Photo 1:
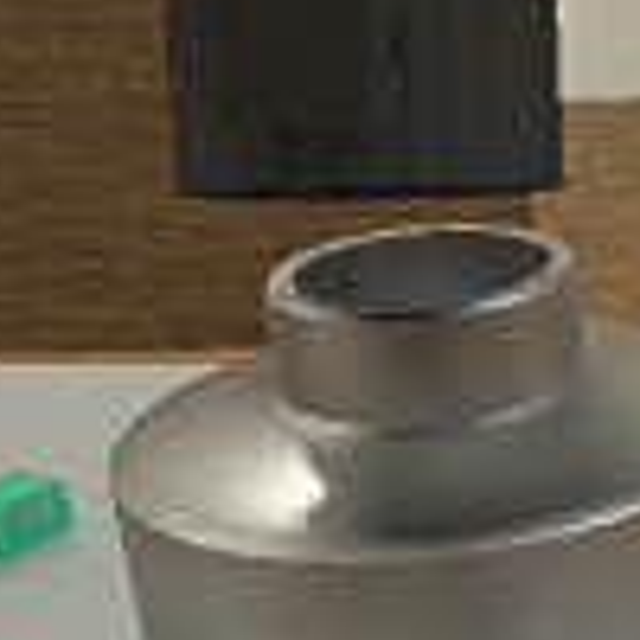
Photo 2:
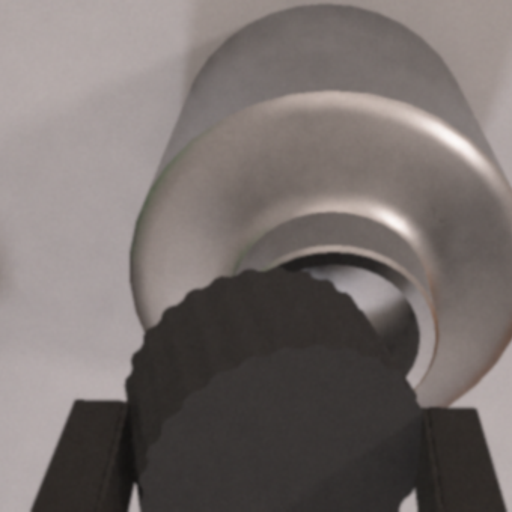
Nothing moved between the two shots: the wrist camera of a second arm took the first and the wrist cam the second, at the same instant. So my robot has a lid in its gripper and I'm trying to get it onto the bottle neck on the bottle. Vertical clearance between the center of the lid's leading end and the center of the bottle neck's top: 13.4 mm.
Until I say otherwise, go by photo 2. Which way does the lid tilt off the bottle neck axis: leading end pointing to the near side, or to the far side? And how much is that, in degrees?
Far side, 1°
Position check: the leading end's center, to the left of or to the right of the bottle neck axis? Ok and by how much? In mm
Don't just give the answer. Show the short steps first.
Leading end at (254, 381), bottle neck at (332, 341)
Gap along the axis ≈ 13.4 mm
Pushed straight on, it lands at (259, 336)
Its miss has a component of 73.6 px left
Scale that way ≈ 5.21 px/mm
Offset = 73.6 / 5.21 = 14.1 mm
Final answer: Left, 14.1 mm
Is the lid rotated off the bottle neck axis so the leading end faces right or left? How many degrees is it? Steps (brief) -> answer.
Leading end at (254, 381)
20 mm back along its center line: (283, 457)
If it were straight, that would be at (247, 462)
The difference has a component of 36.2 px right
At about 6.4 px/mm, that's 36.2 / 6.4 = 5.7 mm
Its rear end leans asin(5.7 / 20) = 17° that way, so its leading end points left
Final answer: Left, 17°
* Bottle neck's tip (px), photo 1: (423, 265)
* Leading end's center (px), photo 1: (375, 193)
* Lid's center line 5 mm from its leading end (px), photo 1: (373, 151)
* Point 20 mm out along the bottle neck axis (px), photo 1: (404, 114)
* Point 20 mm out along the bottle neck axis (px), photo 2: (335, 410)
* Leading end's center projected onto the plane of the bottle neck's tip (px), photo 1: (389, 299)
